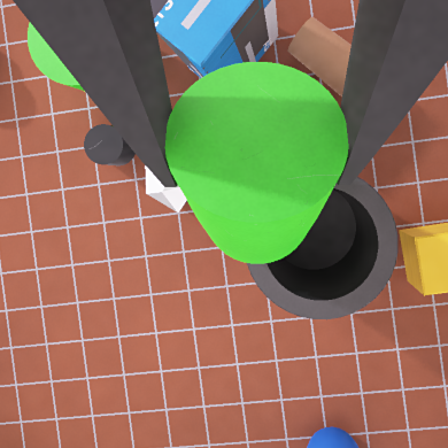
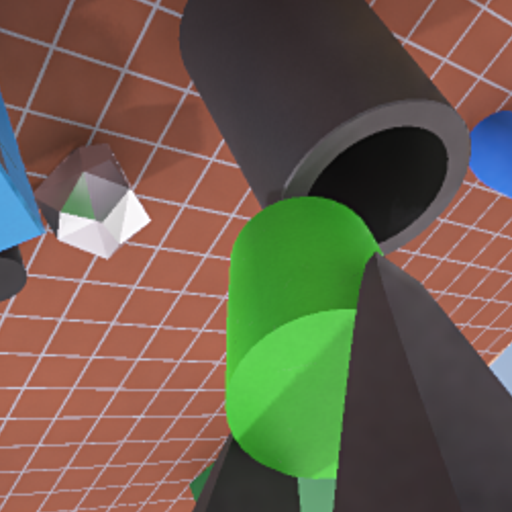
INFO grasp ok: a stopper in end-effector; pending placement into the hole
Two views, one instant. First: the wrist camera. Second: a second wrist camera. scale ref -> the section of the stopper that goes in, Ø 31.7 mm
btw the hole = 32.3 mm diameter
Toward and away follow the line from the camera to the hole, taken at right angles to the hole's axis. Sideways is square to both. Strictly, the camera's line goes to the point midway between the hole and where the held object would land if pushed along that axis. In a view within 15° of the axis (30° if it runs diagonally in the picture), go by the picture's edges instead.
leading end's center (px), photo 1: [257, 211]
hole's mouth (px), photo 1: [319, 243]
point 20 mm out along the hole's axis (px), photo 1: [325, 256]
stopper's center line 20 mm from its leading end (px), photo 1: [257, 181]
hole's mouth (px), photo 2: [376, 193]
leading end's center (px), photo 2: [303, 263]
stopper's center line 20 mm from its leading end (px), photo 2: [317, 322]
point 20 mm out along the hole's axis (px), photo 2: [425, 265]
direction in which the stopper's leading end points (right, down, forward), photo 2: [-0.15, -0.58, 0.80]
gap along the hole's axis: 6 mm
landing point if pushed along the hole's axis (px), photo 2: [291, 241]
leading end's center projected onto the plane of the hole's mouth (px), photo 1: [259, 210]

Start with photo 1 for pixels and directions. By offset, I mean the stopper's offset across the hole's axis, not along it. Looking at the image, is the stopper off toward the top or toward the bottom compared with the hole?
It's off toward the top of the image.

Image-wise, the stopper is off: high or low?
High

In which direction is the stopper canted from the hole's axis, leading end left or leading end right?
left

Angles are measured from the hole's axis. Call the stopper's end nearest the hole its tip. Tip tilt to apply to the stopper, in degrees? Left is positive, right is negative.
-4°

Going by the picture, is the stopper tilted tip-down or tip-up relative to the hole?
tip-down

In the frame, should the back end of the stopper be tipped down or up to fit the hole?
down

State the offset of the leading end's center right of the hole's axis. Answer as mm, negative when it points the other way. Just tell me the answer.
-17

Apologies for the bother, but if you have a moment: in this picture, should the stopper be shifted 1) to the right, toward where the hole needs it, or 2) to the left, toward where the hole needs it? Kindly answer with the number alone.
1

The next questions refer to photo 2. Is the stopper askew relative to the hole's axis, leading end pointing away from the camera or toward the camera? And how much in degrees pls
24° away

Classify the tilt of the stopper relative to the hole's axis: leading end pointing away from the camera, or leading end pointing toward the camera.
away

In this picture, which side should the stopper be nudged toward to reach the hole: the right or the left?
It should be nudged toward the right.

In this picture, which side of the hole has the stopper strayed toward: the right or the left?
It has strayed toward the left.
